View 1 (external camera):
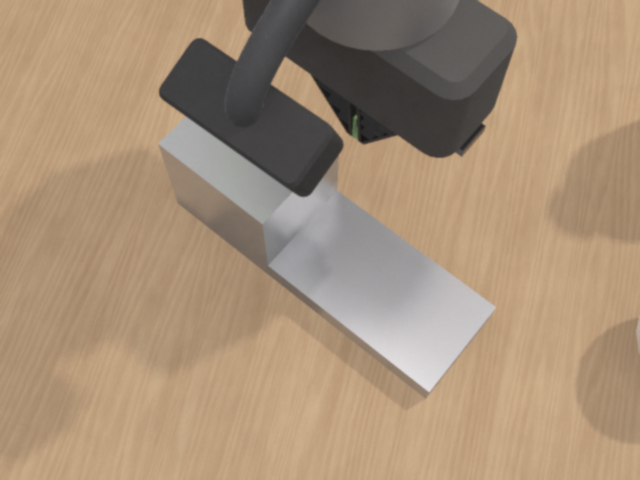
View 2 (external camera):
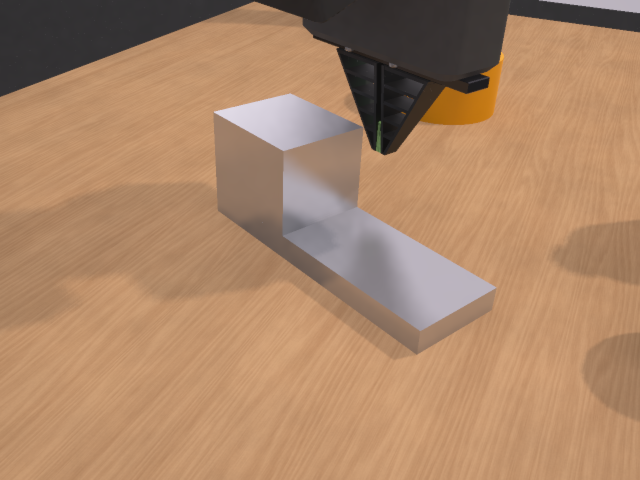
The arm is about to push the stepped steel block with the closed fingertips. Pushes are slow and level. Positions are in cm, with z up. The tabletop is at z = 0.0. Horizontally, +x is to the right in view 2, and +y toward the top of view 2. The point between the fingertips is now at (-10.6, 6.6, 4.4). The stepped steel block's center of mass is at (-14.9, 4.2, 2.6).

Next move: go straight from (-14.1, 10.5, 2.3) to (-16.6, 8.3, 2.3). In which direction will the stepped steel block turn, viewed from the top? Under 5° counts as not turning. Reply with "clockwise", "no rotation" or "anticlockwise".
anticlockwise
